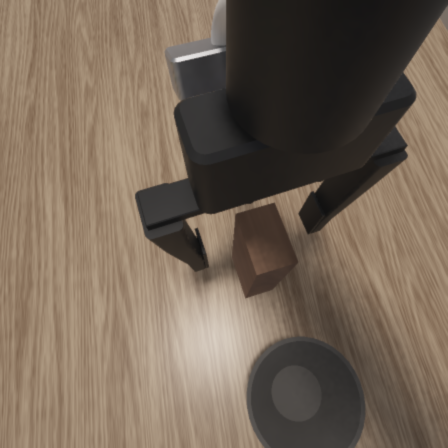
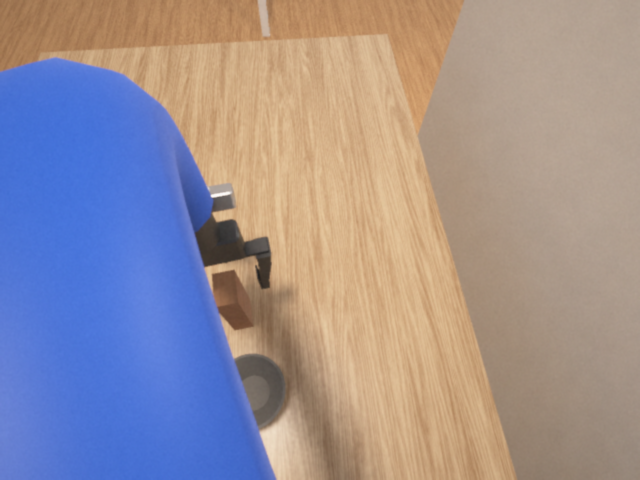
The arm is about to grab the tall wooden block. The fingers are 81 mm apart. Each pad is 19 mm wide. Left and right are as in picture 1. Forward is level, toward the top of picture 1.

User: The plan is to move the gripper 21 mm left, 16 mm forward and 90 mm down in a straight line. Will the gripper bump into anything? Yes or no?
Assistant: Yes
